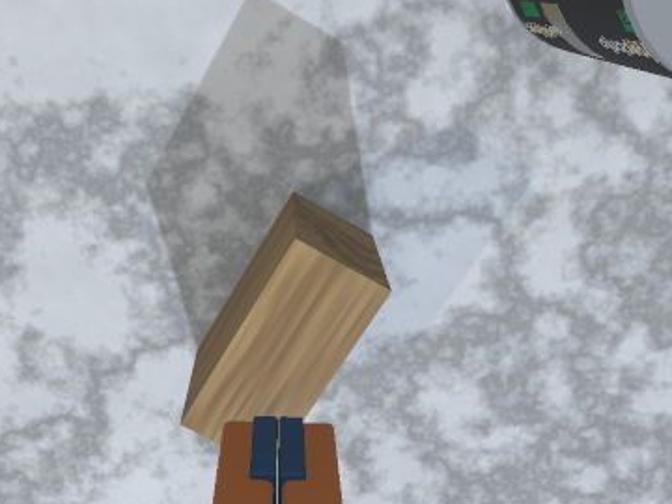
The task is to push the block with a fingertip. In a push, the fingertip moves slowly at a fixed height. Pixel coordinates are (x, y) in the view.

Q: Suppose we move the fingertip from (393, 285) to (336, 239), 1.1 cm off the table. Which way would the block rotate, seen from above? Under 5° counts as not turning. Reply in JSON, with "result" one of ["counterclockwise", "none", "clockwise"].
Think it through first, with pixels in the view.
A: In the view, it goes mostly left.
The center of mass is at (282, 324). Projected to the push's height, it's at (282, 304).
The push's line passes above the center of mass.
Pushing left, above the center of mass, turns it counterclockwise.
Answer: {"result": "counterclockwise"}
